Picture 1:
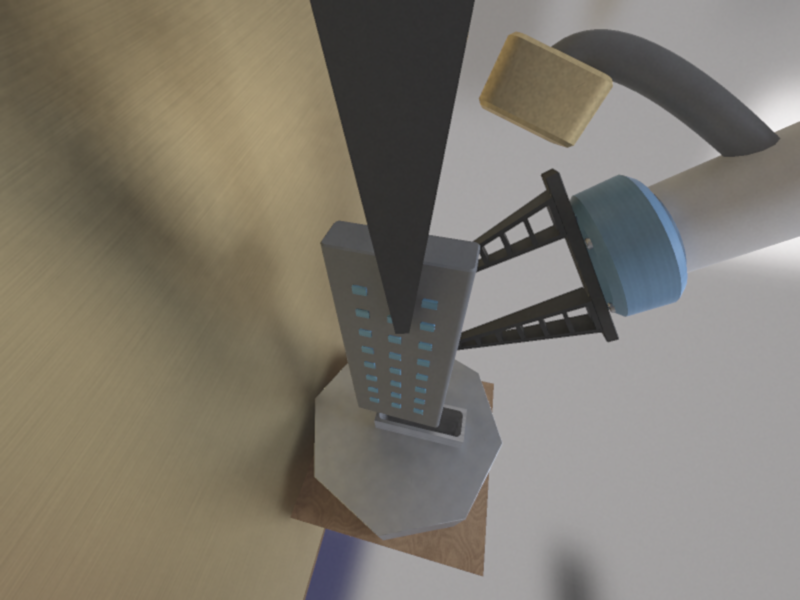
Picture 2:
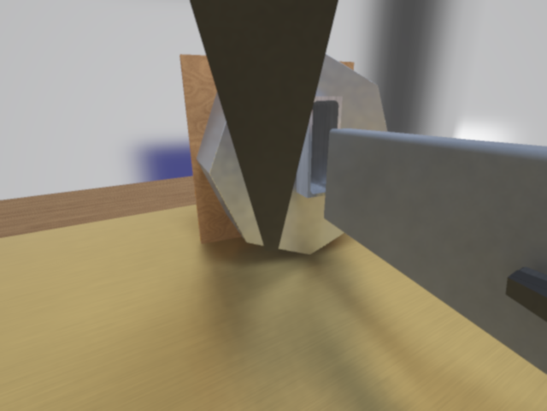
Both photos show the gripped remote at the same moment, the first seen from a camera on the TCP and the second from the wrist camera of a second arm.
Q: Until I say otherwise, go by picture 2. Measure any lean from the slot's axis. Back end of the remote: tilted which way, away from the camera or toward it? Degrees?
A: Toward the camera, 3°
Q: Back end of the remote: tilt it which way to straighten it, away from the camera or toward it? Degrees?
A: Away from the camera, 3°
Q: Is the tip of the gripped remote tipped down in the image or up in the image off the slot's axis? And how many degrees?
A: Up, 1°
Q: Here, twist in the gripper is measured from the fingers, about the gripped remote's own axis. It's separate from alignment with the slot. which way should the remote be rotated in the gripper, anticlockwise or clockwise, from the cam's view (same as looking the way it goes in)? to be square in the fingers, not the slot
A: anticlockwise
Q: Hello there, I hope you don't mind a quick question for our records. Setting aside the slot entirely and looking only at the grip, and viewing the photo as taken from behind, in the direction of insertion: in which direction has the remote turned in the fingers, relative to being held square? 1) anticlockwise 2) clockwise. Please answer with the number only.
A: 2
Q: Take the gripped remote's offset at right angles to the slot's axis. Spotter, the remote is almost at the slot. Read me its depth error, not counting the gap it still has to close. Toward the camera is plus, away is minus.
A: -5.6 mm
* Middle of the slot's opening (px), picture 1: [421, 414]
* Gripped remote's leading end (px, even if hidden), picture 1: [399, 406]
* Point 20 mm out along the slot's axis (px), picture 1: [422, 402]
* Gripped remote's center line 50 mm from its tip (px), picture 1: [399, 360]
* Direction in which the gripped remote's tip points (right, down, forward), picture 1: [0.00, 0.67, 0.74]
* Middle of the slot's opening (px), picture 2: [324, 148]
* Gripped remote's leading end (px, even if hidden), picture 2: [337, 175]
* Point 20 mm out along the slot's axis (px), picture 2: [346, 153]
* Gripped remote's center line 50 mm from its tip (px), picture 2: [411, 204]
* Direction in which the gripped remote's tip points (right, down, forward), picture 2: [-0.31, -0.30, 0.90]
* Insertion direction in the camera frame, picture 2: [-0.36, -0.29, 0.89]
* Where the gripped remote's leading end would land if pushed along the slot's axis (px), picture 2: [326, 171]
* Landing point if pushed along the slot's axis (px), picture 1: [399, 412]
